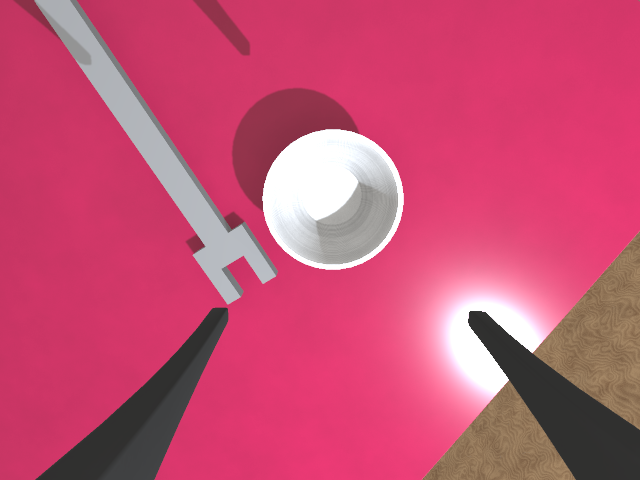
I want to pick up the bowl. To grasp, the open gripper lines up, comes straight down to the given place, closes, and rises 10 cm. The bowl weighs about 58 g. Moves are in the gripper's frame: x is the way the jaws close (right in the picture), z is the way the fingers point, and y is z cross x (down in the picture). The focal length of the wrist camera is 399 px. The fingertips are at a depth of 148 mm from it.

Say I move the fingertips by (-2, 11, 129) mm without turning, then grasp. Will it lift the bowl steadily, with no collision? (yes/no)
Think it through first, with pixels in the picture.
Open fingertips: (269, 251) and (398, 253)
Their height above the table: 31 mm
Way in: clear.
The fingers overlap it by 8 mm from their tips.
They meet a corner or a slope.
That's too steep for friction to hold.
Answer: no

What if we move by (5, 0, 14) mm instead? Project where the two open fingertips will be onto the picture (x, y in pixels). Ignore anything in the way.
(248, 300) and (468, 303)

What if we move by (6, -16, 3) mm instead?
(245, 271) and (487, 275)
